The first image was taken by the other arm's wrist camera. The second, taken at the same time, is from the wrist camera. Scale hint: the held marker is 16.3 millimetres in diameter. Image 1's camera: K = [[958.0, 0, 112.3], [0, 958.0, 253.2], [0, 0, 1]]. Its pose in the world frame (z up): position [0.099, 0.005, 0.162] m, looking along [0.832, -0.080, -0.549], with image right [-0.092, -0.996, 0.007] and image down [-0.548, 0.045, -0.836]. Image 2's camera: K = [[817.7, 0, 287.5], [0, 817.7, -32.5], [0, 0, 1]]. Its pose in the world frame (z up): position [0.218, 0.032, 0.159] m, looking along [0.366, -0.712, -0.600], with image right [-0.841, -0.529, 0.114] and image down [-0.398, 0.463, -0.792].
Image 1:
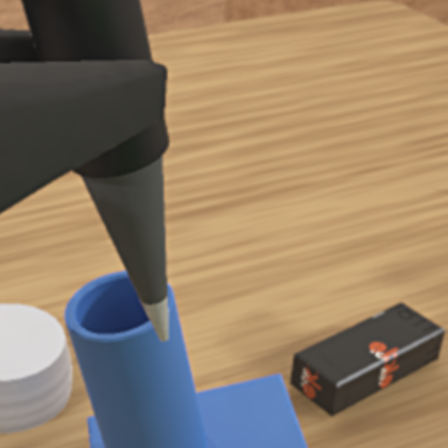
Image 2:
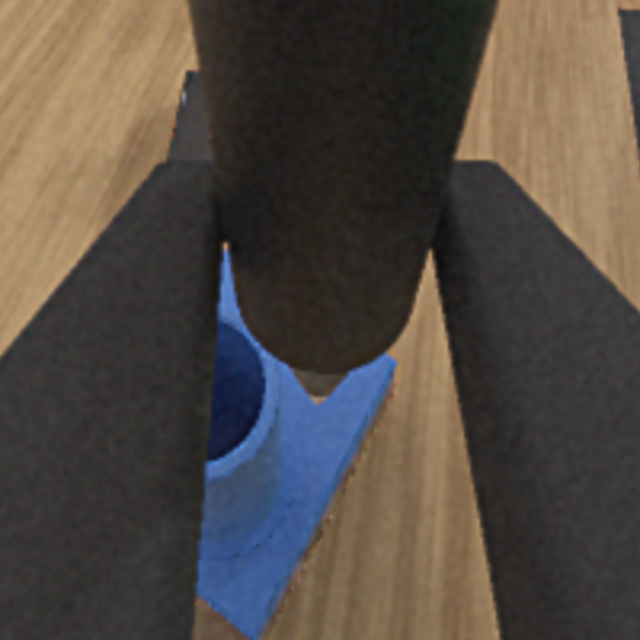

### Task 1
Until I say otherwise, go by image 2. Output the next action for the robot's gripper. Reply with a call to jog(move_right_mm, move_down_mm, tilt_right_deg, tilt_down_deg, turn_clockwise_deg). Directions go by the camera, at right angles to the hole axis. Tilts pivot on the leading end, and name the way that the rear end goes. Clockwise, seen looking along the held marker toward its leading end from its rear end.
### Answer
jog(-15.0, -1.3, 0, 0, 0)

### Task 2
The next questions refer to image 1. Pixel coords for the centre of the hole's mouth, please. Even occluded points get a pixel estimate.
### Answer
(118, 303)

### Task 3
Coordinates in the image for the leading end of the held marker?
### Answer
(164, 338)

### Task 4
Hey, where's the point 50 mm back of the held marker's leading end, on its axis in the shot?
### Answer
(100, 80)

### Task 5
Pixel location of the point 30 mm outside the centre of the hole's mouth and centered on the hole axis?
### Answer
(81, 166)

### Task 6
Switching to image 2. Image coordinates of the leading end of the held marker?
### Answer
(318, 397)

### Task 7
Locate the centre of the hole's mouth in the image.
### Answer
(197, 386)

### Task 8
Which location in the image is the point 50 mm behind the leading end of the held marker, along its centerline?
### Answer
(327, 217)

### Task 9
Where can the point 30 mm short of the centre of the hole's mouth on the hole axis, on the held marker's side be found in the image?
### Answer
(170, 297)

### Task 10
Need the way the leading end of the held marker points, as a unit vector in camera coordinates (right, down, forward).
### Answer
[0.01, 0.67, 0.74]

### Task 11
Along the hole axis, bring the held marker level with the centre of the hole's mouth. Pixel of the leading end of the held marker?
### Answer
(318, 397)

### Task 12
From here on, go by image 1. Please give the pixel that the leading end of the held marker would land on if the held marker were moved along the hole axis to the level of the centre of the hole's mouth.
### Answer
(164, 338)
